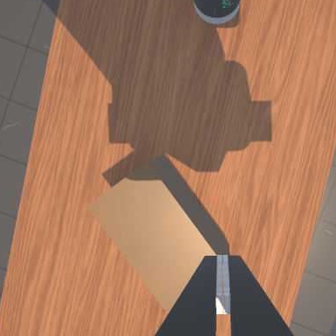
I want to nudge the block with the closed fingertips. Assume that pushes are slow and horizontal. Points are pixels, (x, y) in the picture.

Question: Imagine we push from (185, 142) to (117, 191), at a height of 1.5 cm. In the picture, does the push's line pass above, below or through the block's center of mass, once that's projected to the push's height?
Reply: Above it

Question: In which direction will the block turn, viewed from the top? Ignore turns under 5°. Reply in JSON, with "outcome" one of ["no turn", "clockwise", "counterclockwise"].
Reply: {"outcome": "counterclockwise"}
